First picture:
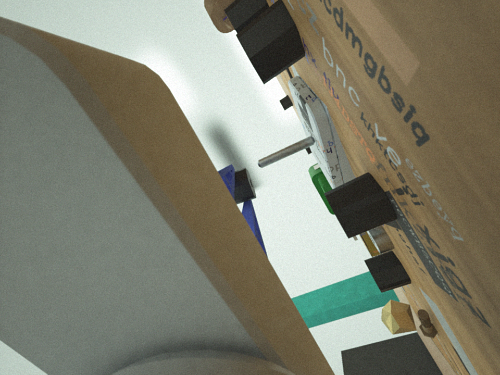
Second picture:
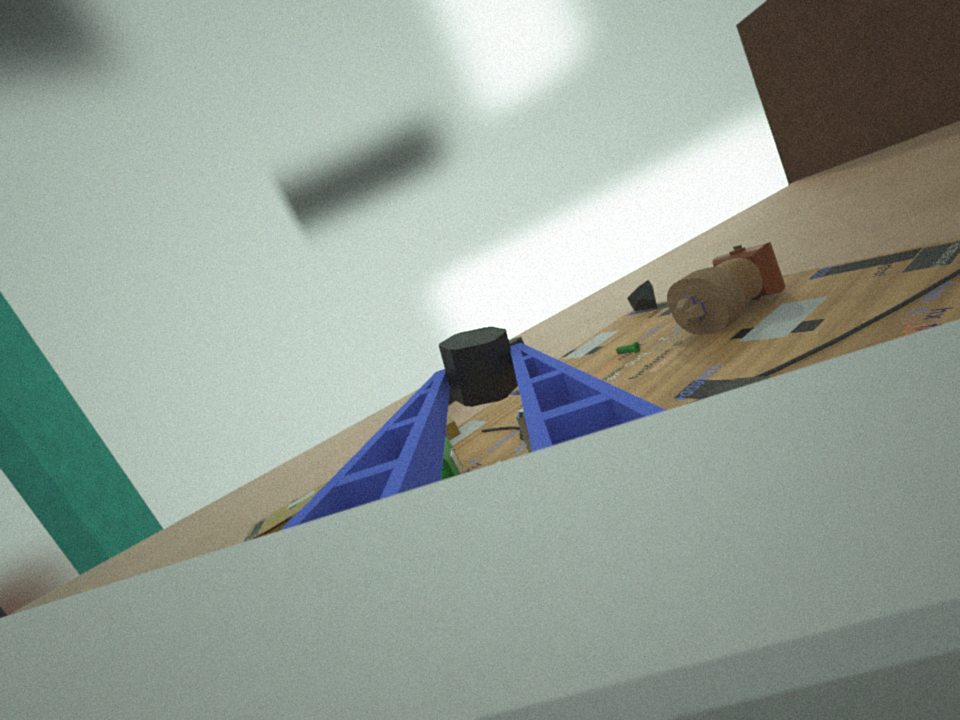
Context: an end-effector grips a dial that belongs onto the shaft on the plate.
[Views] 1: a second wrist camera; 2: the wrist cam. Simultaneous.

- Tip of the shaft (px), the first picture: [258, 164]
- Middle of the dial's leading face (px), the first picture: [251, 183]
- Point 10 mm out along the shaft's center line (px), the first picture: [245, 170]
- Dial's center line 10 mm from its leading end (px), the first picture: [238, 187]
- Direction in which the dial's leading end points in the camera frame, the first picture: [0.94, -0.32, -0.11]
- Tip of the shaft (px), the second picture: [522, 409]
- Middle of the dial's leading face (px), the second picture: [485, 391]
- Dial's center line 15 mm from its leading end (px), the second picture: [476, 353]
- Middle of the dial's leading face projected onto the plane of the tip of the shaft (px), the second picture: [495, 418]
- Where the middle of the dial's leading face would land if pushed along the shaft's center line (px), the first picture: [264, 177]
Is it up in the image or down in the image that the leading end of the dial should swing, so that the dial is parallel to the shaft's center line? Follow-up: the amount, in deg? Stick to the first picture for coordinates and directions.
5° up
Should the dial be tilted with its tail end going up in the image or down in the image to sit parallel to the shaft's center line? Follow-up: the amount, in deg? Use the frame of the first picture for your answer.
5° down
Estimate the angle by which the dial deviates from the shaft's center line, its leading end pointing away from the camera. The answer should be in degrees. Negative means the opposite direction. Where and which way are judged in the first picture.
6
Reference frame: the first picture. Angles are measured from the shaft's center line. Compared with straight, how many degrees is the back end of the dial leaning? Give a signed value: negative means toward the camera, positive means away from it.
-6°
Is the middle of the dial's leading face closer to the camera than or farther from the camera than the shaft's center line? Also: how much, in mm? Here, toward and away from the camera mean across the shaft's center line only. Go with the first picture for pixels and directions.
3.8 mm farther
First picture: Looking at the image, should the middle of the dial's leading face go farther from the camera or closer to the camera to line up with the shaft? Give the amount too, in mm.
3.8 mm closer
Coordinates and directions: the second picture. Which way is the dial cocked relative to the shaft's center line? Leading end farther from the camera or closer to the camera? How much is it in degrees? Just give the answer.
5° farther
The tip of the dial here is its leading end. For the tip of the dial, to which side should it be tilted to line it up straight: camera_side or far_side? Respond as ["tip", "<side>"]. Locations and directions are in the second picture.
["tip", "camera_side"]
